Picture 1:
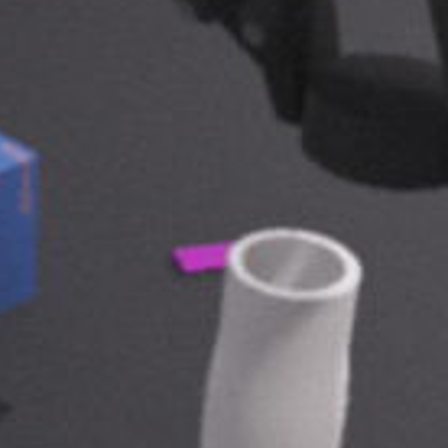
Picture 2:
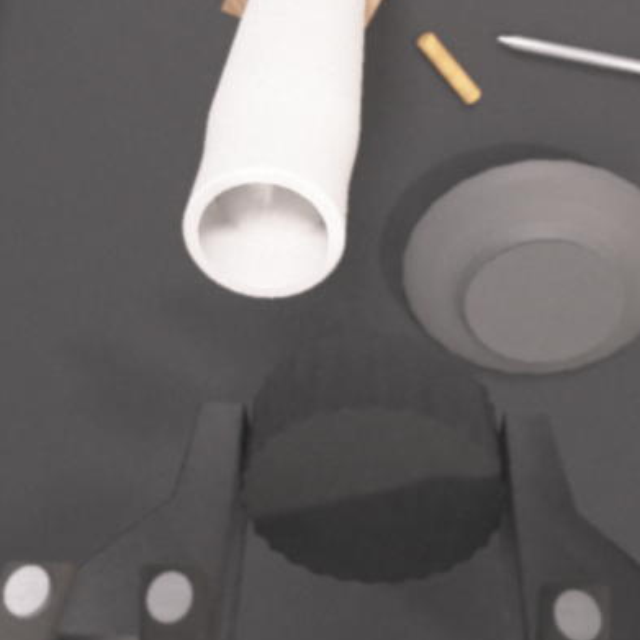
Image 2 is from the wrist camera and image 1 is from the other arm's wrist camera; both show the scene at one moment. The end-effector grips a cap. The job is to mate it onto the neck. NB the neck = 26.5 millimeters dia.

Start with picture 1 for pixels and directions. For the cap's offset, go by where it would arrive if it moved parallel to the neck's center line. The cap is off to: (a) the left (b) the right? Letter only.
b

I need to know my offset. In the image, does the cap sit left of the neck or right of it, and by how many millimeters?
Right of it, 14 mm

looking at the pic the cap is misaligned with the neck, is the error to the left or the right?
to the right

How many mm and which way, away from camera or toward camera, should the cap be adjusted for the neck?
12 mm away from the camera.
